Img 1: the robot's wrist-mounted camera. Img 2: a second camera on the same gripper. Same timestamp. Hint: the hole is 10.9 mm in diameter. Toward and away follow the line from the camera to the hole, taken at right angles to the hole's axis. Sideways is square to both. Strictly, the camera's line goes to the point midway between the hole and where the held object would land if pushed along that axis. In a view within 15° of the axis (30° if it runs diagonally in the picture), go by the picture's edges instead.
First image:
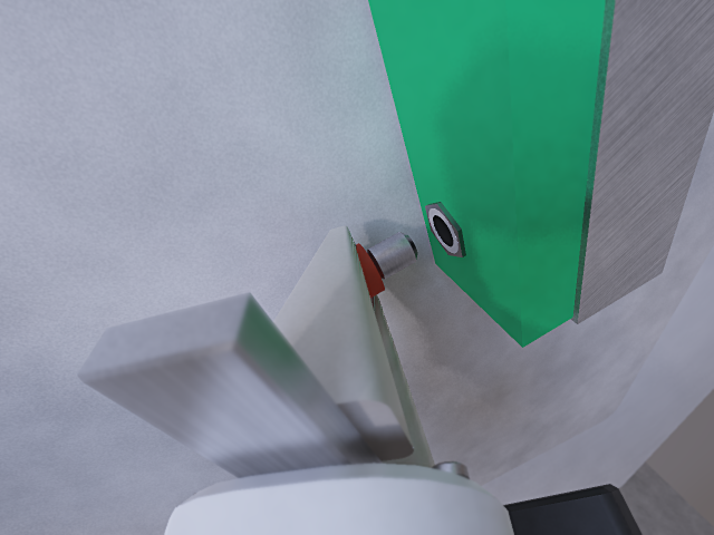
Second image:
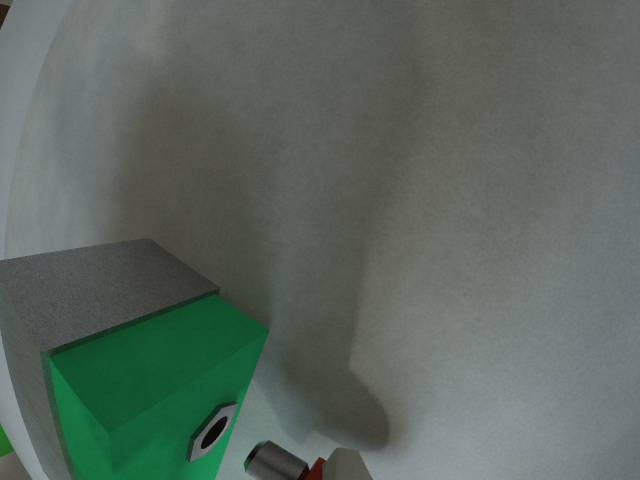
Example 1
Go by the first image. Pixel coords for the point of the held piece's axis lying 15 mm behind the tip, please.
[368, 268]
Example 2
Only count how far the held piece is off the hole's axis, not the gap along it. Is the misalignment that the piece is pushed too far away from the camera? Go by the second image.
Yes
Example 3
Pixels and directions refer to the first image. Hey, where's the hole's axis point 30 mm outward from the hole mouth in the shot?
[357, 278]
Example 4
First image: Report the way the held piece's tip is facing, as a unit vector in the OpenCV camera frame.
[0.87, -0.48, 0.09]
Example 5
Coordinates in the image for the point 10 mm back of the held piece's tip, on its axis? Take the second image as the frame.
[287, 475]
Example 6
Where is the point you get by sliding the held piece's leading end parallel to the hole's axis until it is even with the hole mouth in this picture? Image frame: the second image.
[218, 429]
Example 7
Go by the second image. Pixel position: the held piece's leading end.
[252, 453]
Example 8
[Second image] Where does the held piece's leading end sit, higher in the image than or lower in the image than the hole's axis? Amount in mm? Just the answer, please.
higher, 1.4 mm
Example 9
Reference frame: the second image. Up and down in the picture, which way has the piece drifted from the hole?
Up
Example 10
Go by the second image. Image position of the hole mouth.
[214, 432]
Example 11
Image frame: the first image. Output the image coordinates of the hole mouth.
[443, 231]
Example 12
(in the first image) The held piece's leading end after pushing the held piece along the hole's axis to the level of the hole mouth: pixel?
[440, 228]
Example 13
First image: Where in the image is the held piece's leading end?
[411, 244]
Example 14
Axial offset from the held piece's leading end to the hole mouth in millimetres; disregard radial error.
10.4 mm
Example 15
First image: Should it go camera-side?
Yes.
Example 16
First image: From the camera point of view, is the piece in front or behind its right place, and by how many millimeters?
Behind, 1.3 mm
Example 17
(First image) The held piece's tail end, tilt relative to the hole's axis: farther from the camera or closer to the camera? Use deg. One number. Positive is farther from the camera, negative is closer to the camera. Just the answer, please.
0
